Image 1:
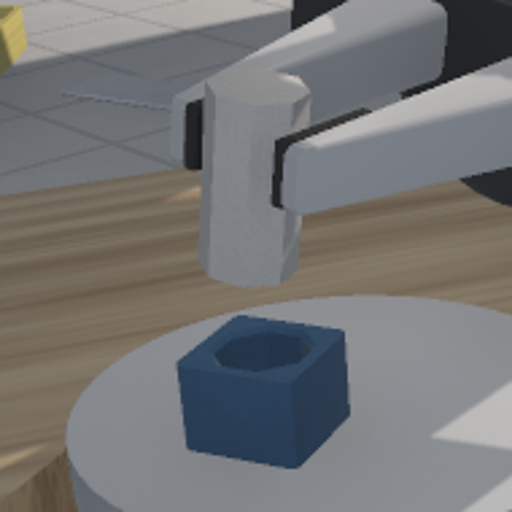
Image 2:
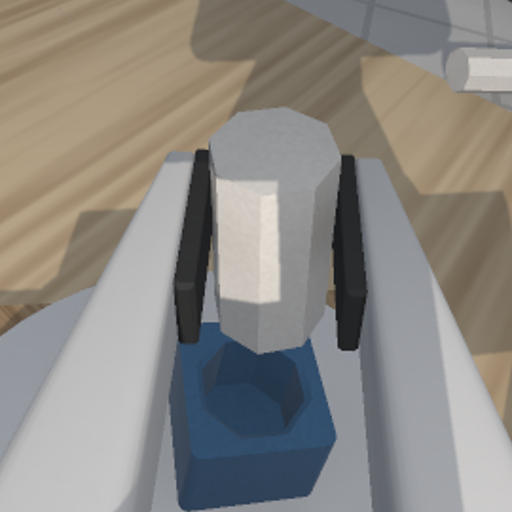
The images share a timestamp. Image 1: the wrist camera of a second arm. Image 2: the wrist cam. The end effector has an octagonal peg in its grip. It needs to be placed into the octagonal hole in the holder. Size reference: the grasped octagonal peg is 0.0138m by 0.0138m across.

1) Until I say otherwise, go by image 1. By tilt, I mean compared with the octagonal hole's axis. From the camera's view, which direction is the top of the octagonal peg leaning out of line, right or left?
Right

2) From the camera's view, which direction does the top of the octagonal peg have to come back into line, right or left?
Left

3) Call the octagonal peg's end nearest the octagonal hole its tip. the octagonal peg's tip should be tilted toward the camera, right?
yes

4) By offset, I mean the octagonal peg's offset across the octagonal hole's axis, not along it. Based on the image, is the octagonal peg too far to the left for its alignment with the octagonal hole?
Yes

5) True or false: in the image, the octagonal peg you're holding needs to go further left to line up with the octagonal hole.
False

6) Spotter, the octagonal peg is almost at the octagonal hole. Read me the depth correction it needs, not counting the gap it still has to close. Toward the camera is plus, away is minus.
-2 mm

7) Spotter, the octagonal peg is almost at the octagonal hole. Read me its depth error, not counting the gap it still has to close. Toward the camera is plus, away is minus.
+2 mm

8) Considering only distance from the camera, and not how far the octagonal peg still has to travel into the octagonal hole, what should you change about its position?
Move it farther from the camera
